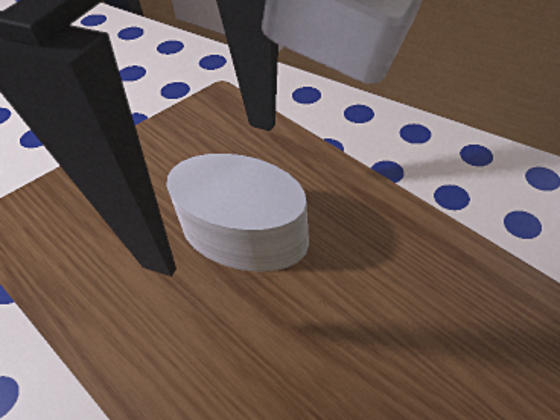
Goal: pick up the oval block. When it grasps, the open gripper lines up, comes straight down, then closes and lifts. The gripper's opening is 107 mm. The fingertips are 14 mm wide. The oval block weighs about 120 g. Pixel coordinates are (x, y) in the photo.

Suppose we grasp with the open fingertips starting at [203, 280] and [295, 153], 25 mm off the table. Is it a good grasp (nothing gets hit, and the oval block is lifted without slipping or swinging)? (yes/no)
yes
